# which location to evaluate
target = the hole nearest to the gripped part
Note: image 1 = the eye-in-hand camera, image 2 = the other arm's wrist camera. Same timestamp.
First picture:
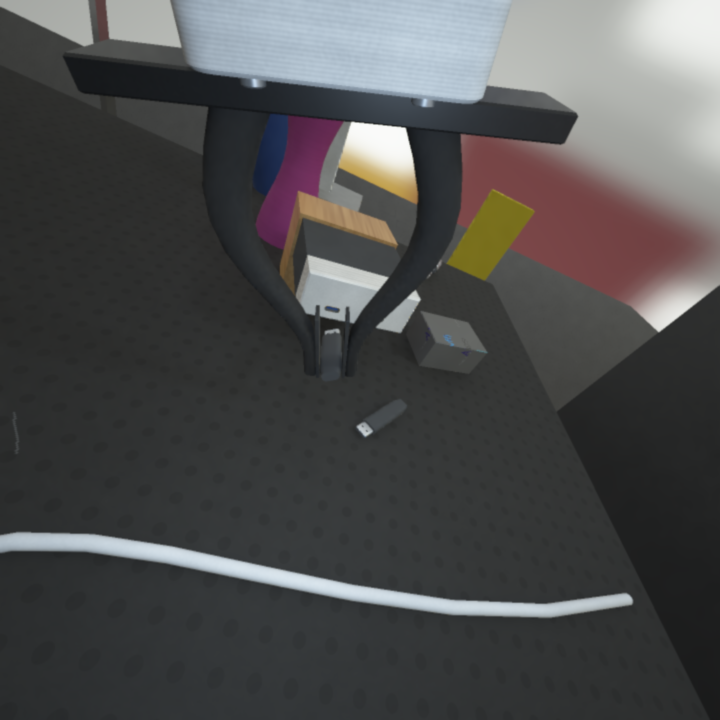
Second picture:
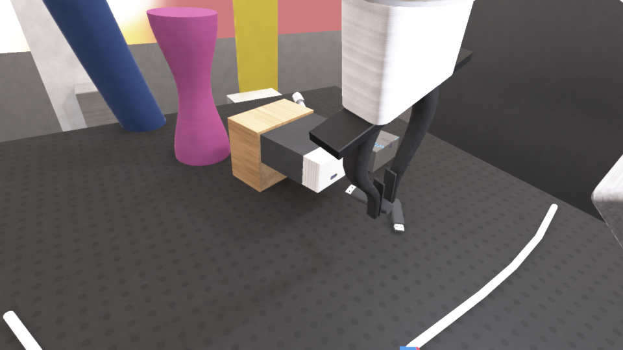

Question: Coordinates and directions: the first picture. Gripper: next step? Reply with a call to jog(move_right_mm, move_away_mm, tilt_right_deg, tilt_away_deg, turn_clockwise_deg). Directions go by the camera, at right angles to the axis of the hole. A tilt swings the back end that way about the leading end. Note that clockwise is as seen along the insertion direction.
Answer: jog(2.4, -2.7, 5, 13, 31)

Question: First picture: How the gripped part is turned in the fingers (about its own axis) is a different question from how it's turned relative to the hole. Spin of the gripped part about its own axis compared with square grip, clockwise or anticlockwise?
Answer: Anticlockwise

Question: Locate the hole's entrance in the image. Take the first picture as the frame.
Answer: (332, 309)

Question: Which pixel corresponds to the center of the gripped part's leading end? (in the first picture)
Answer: (331, 331)

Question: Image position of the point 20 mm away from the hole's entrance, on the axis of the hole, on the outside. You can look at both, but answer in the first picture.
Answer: (336, 331)

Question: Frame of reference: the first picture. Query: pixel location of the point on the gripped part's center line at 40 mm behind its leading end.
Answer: (330, 373)

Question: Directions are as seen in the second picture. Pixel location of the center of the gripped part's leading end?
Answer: (348, 188)

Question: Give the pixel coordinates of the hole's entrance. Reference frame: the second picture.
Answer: (333, 176)

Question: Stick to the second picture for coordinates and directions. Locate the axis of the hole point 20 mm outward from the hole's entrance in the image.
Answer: (353, 186)

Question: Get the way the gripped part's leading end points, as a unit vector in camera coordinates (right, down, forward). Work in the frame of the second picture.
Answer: [-0.62, -0.32, 0.72]

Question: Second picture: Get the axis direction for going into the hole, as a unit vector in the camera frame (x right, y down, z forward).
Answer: [-0.75, -0.40, 0.52]

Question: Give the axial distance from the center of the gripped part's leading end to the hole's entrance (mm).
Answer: 16.4 mm

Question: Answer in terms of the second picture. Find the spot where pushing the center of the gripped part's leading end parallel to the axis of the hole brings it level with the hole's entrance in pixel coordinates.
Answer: (332, 180)

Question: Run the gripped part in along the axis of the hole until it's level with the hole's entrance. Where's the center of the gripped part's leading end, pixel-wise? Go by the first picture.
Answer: (328, 313)

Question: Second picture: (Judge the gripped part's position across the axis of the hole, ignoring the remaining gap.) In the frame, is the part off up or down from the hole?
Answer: down

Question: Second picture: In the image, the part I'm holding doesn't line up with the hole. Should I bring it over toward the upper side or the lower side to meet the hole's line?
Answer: upper
